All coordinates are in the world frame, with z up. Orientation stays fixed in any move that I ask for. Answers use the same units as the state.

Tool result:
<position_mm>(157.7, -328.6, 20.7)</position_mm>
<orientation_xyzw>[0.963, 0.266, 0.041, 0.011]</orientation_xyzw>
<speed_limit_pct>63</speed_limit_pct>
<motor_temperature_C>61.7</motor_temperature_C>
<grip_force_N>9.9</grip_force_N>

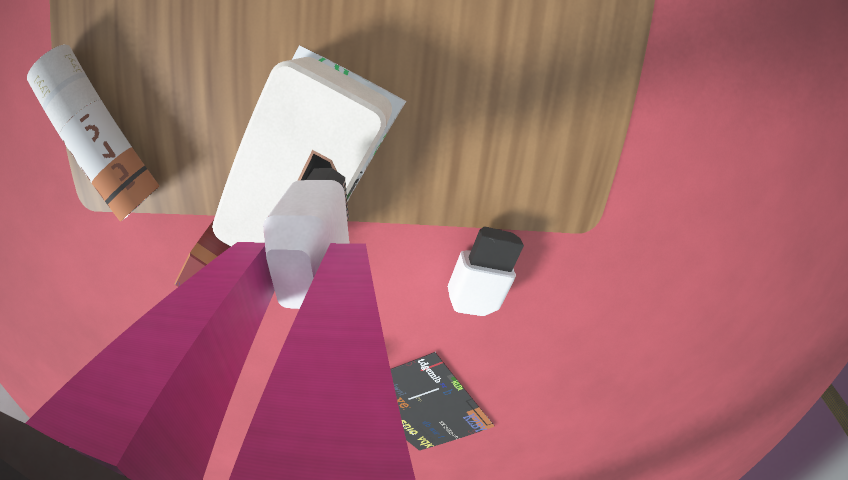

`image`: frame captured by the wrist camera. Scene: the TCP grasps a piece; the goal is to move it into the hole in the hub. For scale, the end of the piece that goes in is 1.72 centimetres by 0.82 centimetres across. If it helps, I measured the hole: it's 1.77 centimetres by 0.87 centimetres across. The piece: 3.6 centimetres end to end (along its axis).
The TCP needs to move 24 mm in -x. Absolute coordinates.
(133.7, -328.6, 20.7)
